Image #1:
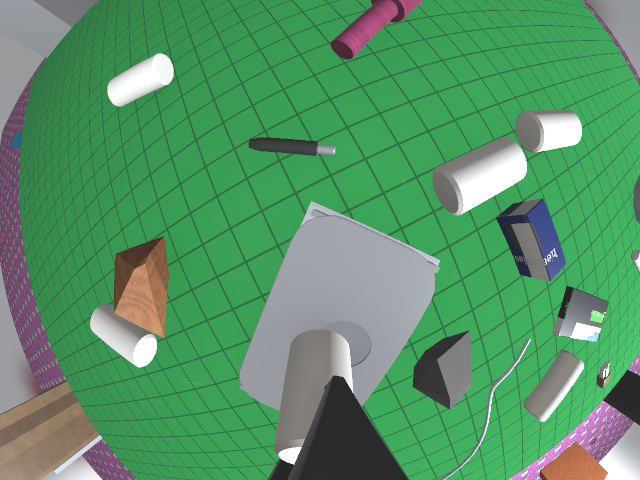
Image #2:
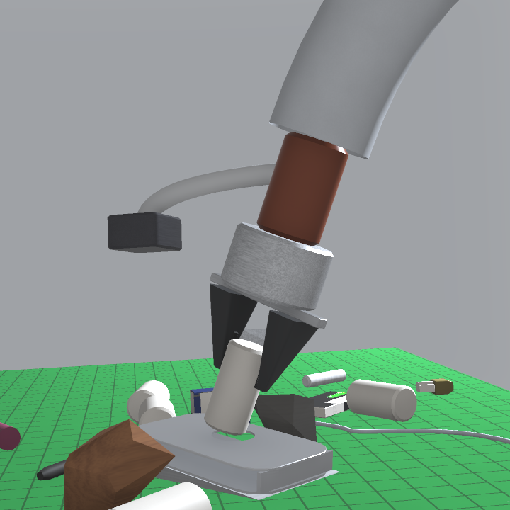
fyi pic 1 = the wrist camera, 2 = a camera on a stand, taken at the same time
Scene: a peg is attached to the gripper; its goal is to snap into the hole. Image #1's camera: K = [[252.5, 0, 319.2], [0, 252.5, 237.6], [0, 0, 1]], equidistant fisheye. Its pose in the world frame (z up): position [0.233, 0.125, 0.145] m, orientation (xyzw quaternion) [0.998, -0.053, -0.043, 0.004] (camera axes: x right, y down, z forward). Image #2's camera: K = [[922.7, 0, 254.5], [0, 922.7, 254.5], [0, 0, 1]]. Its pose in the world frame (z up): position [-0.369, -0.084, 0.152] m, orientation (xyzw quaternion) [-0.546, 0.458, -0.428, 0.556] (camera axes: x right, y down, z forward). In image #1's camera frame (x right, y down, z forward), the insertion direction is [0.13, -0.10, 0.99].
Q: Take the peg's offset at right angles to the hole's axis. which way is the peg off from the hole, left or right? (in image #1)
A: left
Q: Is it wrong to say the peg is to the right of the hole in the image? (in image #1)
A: Yes
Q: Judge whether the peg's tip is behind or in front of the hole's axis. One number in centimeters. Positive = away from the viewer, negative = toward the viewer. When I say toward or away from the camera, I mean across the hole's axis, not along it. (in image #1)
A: -0.1
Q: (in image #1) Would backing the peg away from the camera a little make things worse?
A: No
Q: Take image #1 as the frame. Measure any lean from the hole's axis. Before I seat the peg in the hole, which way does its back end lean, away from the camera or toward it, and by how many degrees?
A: Away from the camera, by 15 degrees.
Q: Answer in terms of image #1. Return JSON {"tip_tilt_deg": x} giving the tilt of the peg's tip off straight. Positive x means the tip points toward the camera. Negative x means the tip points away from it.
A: {"tip_tilt_deg": 15}
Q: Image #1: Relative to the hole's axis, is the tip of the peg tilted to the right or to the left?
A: left
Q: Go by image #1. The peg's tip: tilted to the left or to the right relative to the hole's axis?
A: left
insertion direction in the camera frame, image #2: [-0.03, 1.00, 0.08]
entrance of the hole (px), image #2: (233, 434)
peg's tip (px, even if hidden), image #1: (319, 347)
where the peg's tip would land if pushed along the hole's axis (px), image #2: (223, 438)
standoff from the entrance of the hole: 0.7 cm
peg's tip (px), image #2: (224, 427)
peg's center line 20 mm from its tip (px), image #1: (318, 379)
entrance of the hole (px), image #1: (343, 345)
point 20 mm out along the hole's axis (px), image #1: (341, 367)
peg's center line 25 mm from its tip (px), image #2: (235, 392)
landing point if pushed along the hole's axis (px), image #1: (321, 340)
